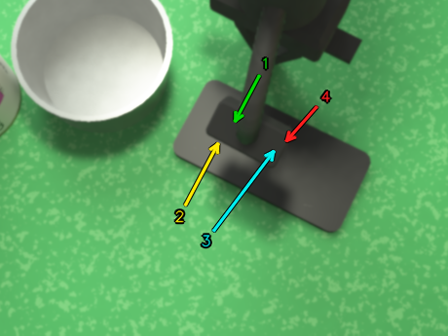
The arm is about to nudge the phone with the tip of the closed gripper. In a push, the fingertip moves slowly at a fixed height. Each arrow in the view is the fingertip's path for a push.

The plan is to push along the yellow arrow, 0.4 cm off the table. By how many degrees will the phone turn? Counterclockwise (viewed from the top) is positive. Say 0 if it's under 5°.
-19
